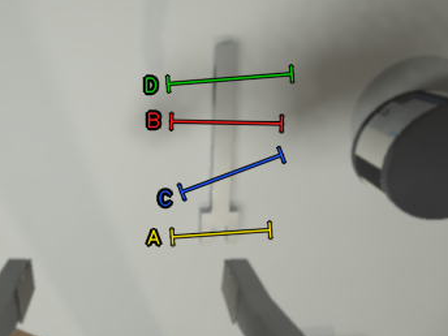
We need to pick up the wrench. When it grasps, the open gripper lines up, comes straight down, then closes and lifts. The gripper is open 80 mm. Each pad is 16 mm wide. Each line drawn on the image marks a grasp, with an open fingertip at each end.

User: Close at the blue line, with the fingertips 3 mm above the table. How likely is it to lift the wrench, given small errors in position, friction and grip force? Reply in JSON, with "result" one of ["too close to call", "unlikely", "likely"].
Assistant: {"result": "likely"}
